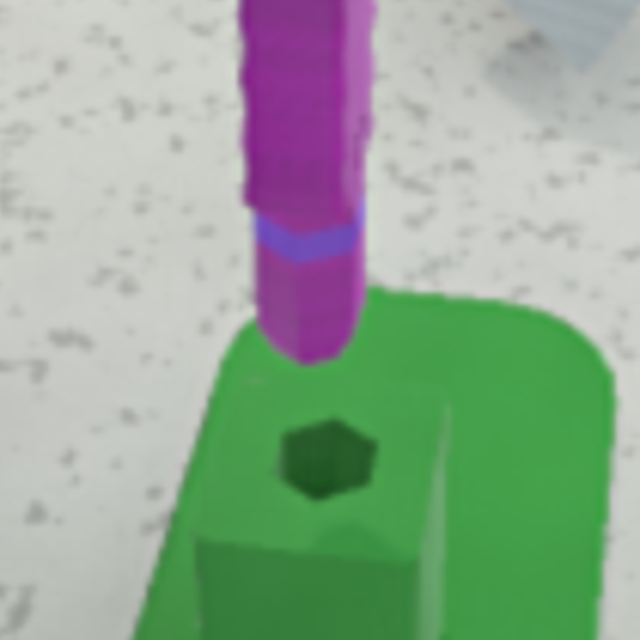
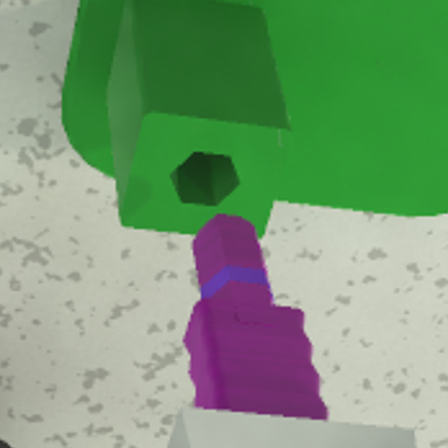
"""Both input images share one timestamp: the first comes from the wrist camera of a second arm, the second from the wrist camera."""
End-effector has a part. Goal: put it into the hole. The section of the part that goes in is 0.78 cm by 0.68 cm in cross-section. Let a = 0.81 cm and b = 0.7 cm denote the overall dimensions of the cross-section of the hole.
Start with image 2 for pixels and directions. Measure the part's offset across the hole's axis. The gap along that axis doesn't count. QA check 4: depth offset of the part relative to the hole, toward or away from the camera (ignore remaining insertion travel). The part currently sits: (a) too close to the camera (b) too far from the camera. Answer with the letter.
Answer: a
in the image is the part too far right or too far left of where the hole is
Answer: too far right
